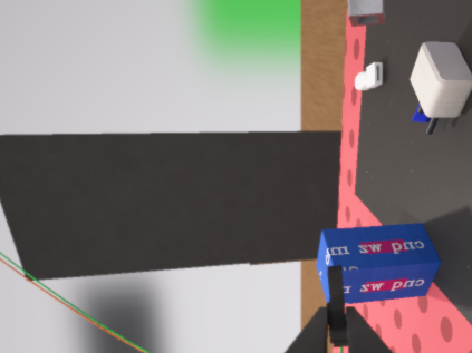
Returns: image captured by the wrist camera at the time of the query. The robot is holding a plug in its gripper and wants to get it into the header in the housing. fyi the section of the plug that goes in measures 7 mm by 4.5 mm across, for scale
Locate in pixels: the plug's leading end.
(334, 267)
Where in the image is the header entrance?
(367, 20)
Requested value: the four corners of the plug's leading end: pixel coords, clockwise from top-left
(327, 265), (341, 264), (341, 269), (327, 270)
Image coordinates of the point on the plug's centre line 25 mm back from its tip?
(341, 340)
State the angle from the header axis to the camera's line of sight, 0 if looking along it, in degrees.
77 degrees
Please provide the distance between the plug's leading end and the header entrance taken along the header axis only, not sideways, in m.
0.0679 m
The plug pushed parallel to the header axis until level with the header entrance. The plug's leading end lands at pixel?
(321, 25)
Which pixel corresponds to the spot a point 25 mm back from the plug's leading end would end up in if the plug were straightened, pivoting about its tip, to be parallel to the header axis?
(338, 340)
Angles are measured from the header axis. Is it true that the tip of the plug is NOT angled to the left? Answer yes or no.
no
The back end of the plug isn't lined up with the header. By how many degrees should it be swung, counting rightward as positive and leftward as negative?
-2°
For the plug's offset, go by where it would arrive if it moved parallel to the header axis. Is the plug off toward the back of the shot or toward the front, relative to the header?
Toward the back
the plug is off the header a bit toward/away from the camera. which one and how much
away, 2.4 mm
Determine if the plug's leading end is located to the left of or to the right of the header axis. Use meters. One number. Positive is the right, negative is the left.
-0.0126
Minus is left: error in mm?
-12.6 mm
